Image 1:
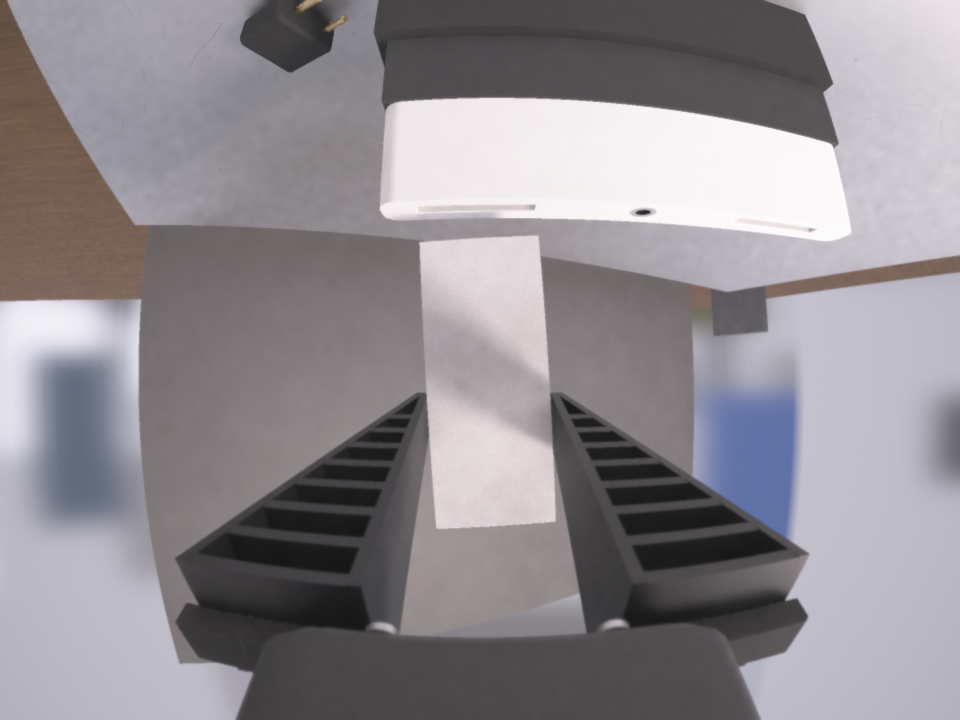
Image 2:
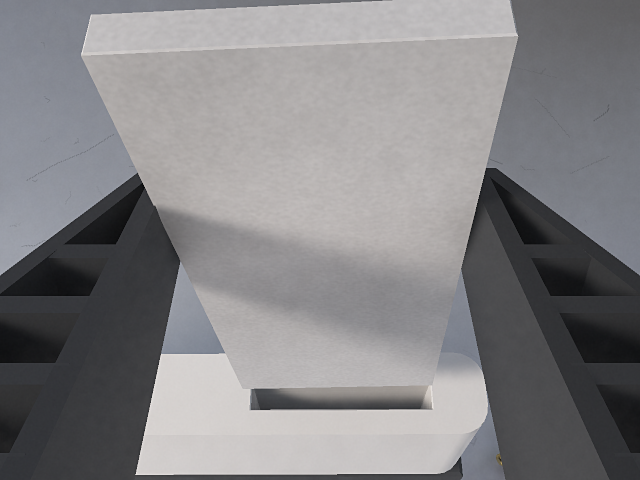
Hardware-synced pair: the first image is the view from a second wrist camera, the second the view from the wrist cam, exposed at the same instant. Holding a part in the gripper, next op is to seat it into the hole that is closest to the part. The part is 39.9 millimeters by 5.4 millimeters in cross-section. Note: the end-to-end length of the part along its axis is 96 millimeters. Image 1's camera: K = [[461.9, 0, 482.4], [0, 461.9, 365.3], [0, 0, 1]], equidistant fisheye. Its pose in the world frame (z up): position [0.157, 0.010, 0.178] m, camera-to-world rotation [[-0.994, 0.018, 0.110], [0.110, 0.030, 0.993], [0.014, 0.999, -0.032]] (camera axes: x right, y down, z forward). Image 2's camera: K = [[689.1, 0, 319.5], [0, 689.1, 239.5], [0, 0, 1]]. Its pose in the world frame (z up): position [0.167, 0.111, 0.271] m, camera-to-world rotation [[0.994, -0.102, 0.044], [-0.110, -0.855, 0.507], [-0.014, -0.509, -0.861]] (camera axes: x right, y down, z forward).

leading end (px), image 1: (479, 240)
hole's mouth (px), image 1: (475, 208)
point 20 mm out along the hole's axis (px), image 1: (476, 263)
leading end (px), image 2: (336, 375)
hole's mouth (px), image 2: (341, 395)
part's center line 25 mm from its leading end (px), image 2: (331, 328)
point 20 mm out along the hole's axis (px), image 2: (342, 364)
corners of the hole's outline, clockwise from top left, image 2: (252, 382), (430, 381), (432, 408), (250, 409)
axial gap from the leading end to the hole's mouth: 0.0115 m
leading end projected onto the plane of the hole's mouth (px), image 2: (336, 392)
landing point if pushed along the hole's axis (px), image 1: (478, 209)
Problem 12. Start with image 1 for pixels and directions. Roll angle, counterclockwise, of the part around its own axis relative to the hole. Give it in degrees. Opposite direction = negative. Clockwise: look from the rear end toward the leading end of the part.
0
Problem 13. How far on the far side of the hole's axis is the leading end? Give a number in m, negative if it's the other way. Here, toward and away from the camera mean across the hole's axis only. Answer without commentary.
0.0007
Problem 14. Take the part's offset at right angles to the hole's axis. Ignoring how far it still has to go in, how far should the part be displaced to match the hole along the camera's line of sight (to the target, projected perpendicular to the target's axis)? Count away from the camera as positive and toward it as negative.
-0.7 mm
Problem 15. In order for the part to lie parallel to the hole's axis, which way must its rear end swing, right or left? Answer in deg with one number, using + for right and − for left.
-3
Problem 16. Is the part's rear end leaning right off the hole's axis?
yes
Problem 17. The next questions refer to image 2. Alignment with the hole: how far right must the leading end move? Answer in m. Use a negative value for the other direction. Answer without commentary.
0.0011
